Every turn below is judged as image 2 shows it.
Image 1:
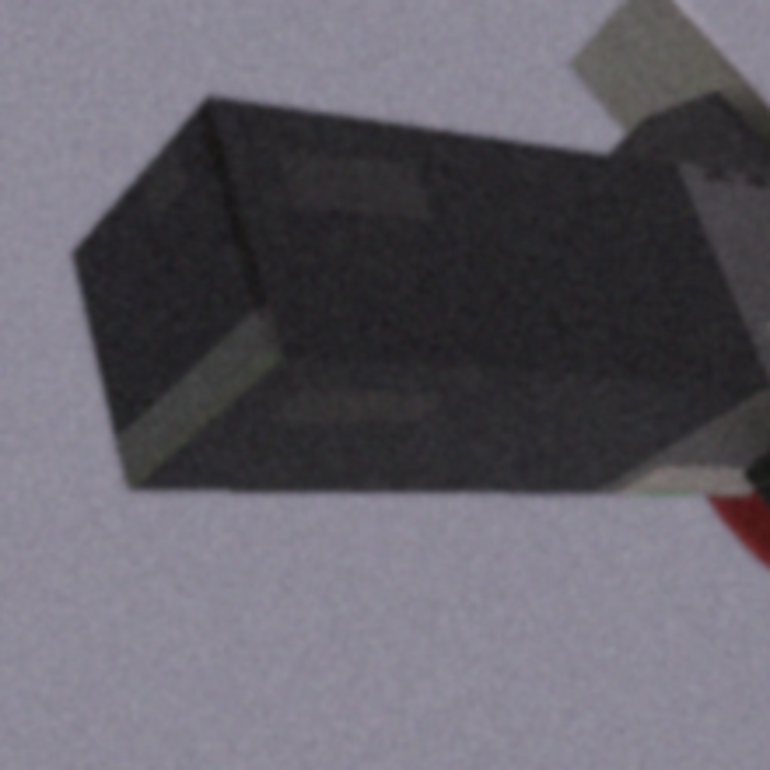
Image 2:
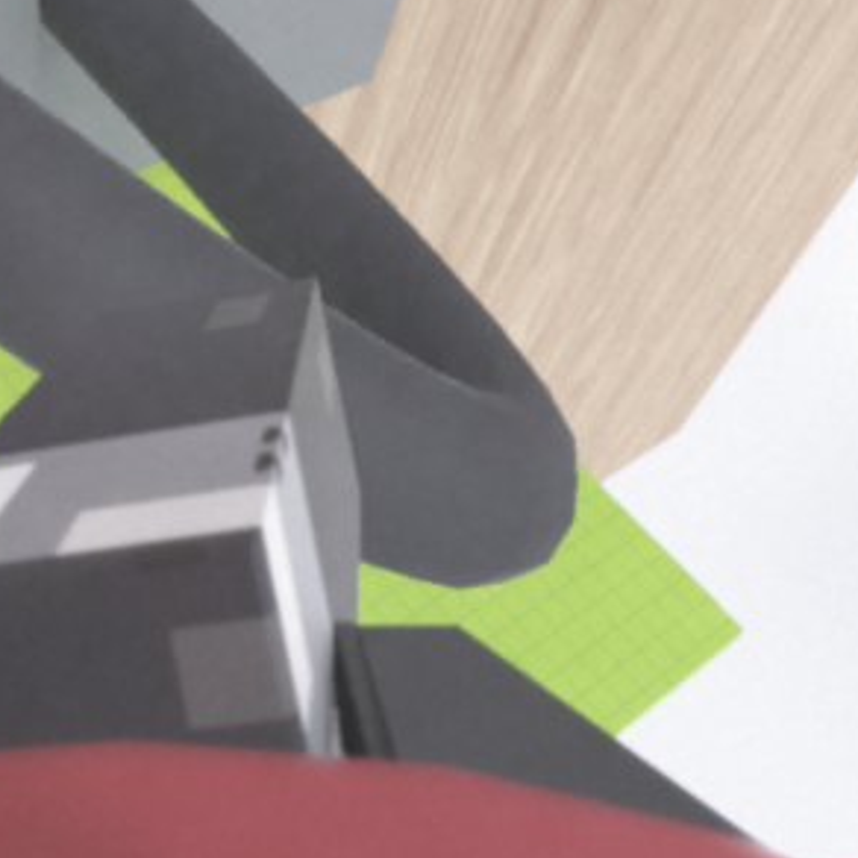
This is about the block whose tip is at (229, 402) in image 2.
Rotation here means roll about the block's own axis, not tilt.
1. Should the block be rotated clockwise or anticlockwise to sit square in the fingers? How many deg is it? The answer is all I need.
12° clockwise
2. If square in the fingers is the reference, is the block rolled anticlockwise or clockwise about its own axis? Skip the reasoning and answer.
anticlockwise
